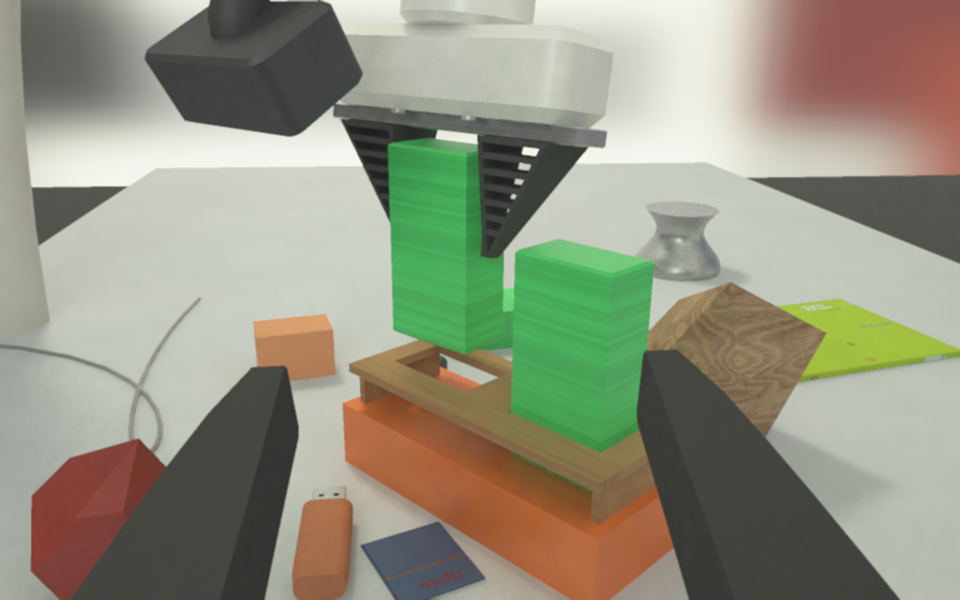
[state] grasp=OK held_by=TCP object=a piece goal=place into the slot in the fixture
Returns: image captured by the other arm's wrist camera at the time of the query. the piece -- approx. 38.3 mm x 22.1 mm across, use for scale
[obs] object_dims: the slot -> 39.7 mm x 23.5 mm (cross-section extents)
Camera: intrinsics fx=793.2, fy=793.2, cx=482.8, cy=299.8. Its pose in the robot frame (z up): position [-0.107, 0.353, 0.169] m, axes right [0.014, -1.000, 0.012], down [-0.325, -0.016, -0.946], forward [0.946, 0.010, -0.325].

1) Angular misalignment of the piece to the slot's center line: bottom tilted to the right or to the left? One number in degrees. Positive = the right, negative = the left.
0
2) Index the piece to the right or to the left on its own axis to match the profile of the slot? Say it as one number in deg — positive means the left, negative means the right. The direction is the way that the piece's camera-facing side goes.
5
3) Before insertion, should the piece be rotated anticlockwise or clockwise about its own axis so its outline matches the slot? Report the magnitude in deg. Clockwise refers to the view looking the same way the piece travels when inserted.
clockwise, 5 degrees
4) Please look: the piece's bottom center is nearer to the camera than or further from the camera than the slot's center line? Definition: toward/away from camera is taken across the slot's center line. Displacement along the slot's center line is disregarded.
further
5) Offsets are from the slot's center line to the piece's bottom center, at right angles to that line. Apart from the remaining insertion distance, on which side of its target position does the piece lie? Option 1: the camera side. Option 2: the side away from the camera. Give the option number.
2
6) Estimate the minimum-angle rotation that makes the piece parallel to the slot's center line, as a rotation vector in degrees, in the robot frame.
[0, 0, 0]
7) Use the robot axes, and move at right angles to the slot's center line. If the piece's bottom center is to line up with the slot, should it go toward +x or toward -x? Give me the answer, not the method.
-x
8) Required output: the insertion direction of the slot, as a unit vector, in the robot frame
[0.00, 0.00, -1.00]
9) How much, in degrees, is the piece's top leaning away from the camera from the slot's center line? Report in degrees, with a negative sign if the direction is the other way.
0
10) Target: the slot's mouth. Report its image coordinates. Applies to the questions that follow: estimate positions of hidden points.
(450, 366)
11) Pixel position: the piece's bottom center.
(447, 336)
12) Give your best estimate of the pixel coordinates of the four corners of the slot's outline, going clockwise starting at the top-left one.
(394, 360), (438, 345), (508, 373), (464, 391)
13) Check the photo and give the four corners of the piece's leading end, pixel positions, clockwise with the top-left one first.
(396, 331), (431, 318), (498, 340), (465, 355)
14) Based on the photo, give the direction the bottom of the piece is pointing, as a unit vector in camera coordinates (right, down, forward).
[-0.01, 0.95, 0.32]
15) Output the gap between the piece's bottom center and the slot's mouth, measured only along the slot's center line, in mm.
9.8 mm
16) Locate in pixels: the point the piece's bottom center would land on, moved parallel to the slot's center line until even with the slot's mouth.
(447, 358)
